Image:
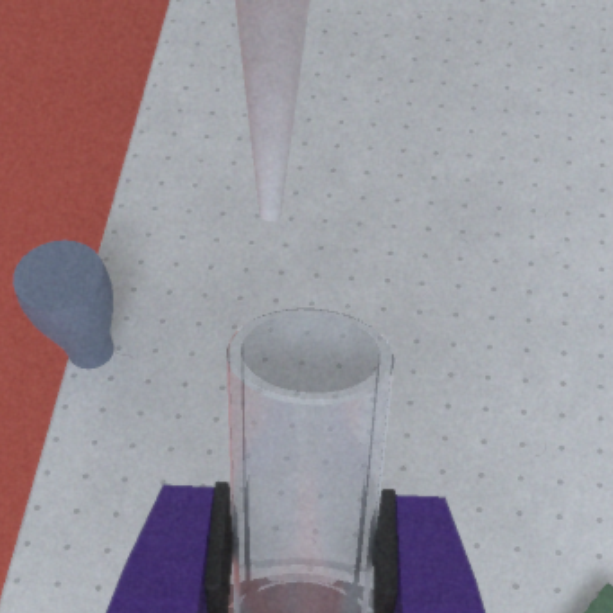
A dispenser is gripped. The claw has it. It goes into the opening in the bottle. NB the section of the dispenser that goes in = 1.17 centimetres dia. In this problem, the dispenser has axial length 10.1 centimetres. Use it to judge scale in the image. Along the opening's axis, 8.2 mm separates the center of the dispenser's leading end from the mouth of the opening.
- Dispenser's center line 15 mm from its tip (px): (271, 78)
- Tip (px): (270, 216)
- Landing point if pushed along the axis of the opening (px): (269, 281)
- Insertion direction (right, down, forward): [-0.09, 0.71, 0.70]
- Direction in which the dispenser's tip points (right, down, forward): [-0.09, 0.71, 0.70]
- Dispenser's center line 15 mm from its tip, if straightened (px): (270, 77)
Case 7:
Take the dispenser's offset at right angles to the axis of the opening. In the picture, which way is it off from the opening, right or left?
left
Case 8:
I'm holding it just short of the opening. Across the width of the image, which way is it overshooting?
To the left.
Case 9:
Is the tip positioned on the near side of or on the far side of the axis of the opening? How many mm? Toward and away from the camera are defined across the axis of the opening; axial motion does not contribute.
14.2 mm to the far side
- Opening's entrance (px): (311, 351)
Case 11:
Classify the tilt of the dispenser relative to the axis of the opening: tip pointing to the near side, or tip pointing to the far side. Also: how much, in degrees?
0 deg
